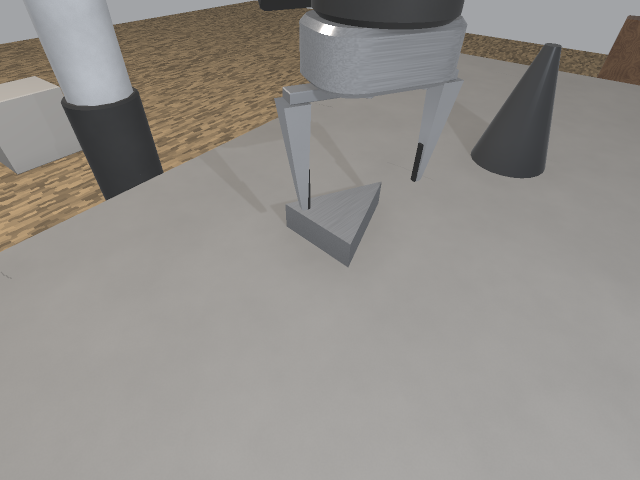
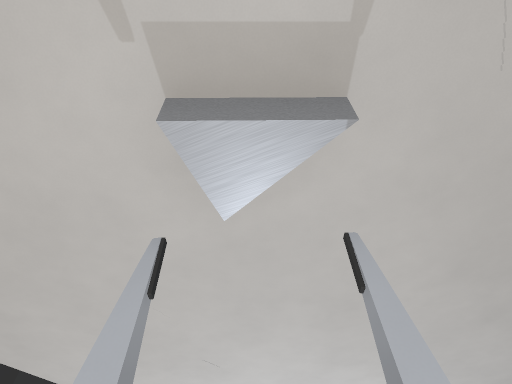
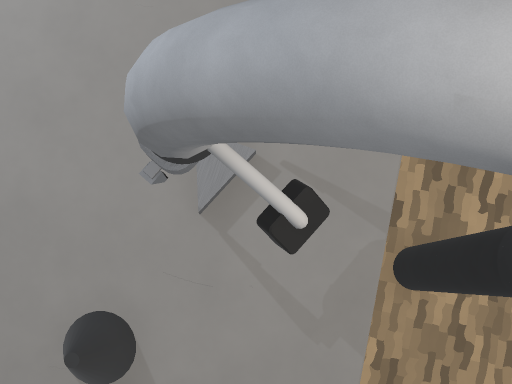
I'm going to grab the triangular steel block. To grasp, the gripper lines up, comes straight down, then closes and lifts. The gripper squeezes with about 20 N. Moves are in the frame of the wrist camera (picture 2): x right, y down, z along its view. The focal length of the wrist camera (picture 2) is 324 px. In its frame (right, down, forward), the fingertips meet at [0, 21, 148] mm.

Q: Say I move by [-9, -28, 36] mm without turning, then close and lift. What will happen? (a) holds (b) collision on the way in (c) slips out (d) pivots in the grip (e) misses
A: c

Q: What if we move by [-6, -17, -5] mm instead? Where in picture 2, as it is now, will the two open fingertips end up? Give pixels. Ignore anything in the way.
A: [148, 204] and [332, 199]

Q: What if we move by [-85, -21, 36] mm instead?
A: [34, 193] and [177, 189]

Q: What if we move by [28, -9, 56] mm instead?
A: [236, 212] and [364, 209]

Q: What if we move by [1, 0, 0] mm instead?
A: [169, 239] and [346, 234]
